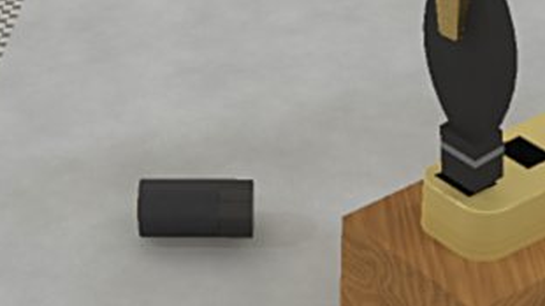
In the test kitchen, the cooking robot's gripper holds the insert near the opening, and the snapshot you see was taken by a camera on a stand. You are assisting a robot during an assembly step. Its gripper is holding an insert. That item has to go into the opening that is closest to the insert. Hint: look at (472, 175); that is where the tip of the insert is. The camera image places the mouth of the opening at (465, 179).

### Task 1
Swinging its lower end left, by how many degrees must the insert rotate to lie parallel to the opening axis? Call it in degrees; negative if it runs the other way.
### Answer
4

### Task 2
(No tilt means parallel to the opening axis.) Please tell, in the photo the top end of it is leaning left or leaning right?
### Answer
left

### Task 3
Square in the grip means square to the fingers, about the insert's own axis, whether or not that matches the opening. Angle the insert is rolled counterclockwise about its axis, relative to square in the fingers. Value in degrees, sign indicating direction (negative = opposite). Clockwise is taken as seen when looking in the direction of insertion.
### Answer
-5

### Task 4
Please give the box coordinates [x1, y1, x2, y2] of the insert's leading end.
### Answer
[442, 157, 501, 193]

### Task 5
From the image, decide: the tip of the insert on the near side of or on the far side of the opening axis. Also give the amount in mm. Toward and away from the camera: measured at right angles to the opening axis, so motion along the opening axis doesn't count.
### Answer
near side, 3.3 mm

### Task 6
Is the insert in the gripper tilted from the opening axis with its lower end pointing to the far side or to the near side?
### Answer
far side

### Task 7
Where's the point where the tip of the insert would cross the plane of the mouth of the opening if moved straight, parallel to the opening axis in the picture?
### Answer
(471, 184)

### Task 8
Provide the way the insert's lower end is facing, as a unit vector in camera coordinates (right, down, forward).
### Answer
[0.17, 0.76, 0.63]

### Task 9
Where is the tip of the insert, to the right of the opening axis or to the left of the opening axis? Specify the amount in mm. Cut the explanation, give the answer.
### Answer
right, 2.2 mm

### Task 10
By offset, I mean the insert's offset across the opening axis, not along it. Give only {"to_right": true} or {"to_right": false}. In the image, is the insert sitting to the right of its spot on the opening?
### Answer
{"to_right": true}

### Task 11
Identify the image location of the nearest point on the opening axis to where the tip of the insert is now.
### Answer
(466, 169)

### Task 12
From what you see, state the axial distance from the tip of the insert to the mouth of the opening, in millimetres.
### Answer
4.3 mm

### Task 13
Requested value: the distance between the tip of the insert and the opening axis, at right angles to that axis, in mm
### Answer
4.0 mm
